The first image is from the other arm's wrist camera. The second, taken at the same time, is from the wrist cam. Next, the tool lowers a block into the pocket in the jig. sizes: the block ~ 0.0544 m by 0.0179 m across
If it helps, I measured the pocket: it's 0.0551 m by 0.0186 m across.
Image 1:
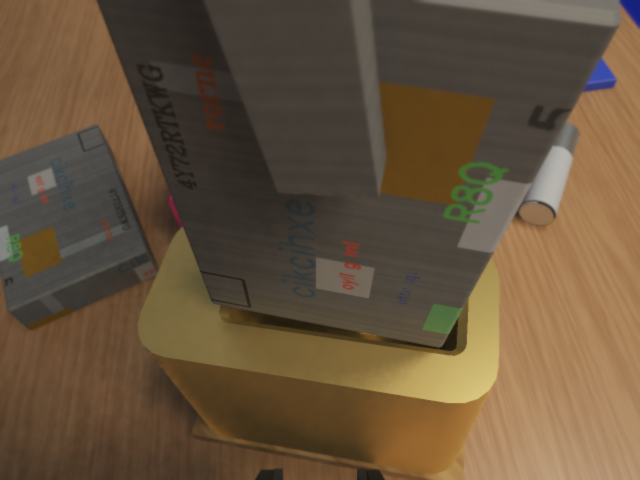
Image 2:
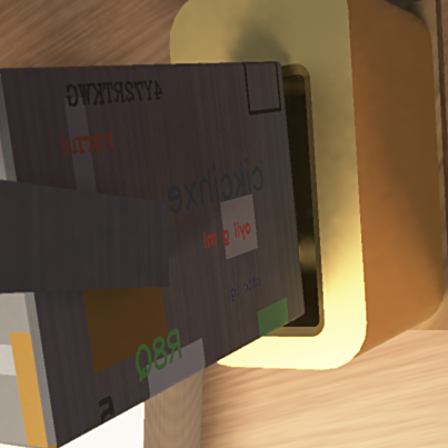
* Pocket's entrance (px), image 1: (343, 296)
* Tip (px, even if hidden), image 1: (331, 292)
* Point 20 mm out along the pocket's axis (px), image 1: (339, 250)
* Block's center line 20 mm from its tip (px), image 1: (333, 249)
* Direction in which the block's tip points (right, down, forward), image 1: [-0.01, 0.53, 0.85]
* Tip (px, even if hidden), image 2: (257, 193)
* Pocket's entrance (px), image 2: (268, 205)
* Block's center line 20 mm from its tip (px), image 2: (211, 206)
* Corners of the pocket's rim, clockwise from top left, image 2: (222, 86), (300, 72), (316, 328), (239, 328)
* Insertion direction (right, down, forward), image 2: [0.58, -0.12, 0.81]
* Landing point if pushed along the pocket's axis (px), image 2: (263, 193)
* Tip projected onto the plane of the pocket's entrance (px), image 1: (331, 299)
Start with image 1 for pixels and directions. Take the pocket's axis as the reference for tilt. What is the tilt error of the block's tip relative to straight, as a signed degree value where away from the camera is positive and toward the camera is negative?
+4.4°
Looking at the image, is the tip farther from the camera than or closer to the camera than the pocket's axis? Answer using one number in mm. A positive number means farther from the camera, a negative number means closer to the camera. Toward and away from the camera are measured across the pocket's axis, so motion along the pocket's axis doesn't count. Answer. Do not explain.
-0.3
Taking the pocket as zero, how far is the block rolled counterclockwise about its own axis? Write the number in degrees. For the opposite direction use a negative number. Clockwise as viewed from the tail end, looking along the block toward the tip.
-0.6
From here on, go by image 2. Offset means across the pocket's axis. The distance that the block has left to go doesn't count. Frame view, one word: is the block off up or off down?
up
